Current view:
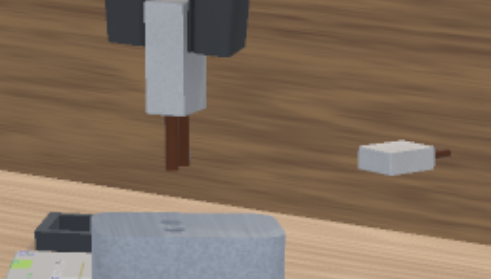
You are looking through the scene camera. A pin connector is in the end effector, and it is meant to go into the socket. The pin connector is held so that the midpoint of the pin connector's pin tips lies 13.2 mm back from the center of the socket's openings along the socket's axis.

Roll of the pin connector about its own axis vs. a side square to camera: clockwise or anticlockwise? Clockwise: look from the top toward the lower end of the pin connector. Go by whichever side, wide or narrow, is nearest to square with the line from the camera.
clockwise
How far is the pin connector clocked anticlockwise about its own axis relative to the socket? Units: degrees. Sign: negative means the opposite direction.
-24
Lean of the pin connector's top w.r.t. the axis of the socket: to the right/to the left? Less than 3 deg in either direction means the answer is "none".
none
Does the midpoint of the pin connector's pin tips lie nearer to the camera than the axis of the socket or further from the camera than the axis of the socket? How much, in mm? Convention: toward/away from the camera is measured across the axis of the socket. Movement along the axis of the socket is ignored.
further, 5.3 mm
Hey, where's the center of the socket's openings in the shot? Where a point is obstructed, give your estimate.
(172, 225)
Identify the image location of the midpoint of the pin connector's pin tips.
(177, 167)
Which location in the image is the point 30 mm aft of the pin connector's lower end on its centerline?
(176, 42)
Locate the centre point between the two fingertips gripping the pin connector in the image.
(177, 43)
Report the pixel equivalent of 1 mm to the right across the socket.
4.3
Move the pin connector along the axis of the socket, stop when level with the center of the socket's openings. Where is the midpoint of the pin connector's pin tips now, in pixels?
(177, 221)
